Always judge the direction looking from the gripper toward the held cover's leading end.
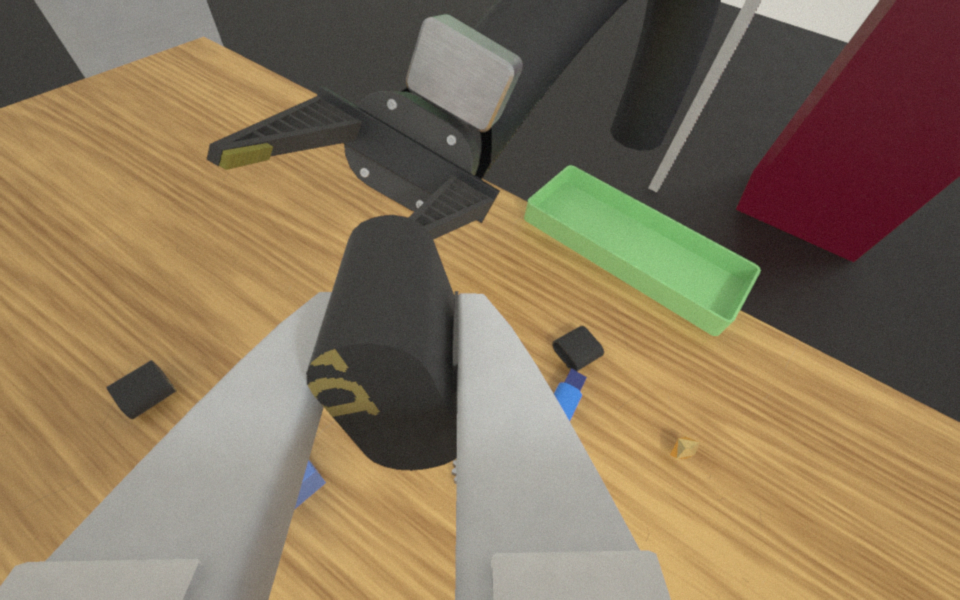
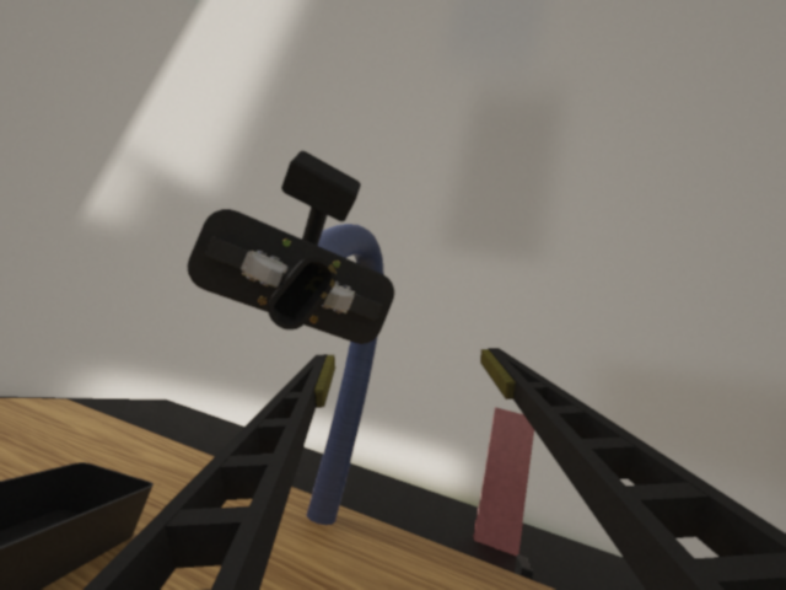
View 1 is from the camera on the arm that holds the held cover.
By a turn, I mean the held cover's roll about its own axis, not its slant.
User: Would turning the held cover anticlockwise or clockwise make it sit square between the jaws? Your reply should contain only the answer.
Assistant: clockwise
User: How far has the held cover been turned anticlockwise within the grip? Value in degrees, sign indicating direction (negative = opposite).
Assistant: +16
